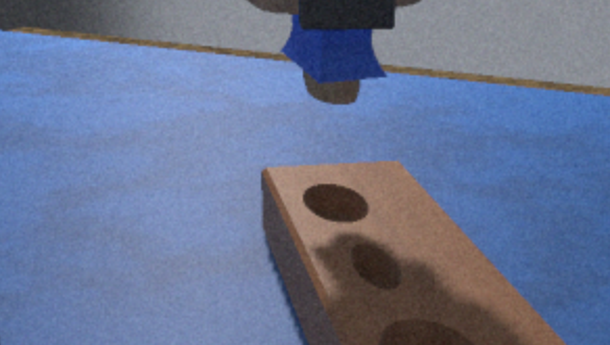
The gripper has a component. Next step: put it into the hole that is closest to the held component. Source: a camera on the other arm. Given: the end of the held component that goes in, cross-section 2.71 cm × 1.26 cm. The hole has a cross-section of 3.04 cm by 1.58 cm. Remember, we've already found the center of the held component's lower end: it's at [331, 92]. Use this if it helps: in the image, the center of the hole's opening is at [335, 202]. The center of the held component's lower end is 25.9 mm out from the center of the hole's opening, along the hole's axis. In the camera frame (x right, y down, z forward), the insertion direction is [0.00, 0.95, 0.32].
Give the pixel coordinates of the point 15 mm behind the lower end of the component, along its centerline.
[330, 33]
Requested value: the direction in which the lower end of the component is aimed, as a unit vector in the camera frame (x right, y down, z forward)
[0.03, 0.94, 0.35]
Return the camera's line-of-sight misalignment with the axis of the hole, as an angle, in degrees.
71 deg
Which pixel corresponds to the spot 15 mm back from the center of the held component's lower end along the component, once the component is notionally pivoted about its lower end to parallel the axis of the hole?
[331, 33]
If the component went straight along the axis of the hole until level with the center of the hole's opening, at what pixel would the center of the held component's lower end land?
[330, 190]
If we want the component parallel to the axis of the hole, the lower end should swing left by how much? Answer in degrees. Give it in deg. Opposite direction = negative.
1
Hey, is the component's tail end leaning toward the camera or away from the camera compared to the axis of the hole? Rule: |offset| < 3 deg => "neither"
neither
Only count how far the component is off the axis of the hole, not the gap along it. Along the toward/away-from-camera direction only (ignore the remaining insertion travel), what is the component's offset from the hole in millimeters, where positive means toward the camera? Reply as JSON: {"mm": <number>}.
{"mm": -9.4}
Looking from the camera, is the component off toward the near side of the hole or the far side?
Far side
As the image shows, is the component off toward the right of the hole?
No
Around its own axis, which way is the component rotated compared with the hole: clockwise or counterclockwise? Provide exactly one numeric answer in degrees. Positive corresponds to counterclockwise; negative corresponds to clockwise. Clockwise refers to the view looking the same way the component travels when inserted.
5
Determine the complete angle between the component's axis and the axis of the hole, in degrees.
2 deg
